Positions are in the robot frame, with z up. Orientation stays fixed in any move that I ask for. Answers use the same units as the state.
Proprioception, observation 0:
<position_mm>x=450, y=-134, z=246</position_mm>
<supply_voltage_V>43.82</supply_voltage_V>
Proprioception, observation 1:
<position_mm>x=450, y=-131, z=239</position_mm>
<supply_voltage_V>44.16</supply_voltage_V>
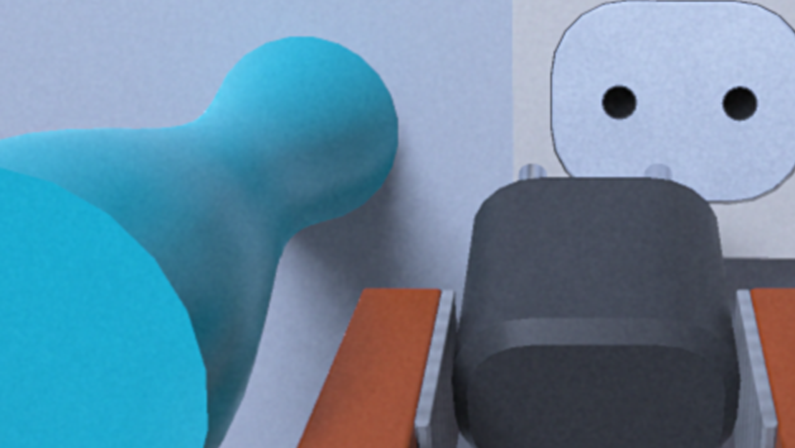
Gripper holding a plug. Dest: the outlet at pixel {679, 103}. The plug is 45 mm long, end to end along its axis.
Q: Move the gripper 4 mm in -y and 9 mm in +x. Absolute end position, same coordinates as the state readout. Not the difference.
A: x=459, y=-135, z=239
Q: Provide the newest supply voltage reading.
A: 44.16 V
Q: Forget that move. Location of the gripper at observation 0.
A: x=450, y=-134, z=246
